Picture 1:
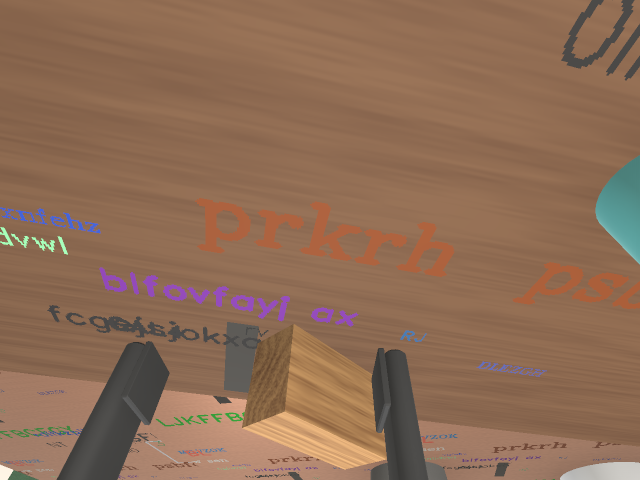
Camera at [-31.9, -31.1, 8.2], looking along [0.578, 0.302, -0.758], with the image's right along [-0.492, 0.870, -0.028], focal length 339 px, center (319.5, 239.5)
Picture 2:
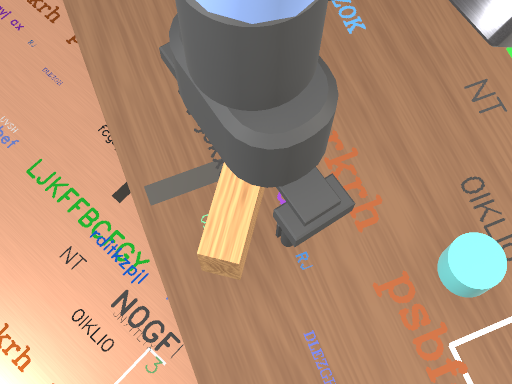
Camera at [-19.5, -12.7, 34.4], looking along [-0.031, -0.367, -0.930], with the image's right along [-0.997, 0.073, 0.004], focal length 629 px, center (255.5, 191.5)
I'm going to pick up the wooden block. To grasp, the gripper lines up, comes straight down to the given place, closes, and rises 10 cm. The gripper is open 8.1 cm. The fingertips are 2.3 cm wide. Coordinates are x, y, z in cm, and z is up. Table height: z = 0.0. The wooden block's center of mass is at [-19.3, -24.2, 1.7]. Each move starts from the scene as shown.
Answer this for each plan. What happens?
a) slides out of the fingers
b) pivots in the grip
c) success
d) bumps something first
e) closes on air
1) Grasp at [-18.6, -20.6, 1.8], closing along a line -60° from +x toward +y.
a
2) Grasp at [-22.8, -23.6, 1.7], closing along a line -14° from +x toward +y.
d
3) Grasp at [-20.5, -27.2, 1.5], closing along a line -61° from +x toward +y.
a
